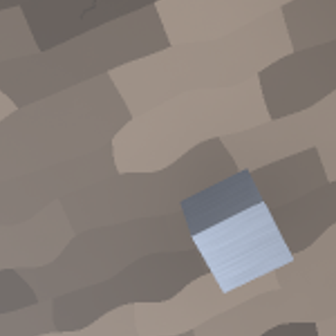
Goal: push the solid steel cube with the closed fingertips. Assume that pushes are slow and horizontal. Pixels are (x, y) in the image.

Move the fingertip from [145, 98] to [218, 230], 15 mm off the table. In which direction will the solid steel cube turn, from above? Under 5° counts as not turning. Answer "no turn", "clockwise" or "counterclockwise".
counterclockwise
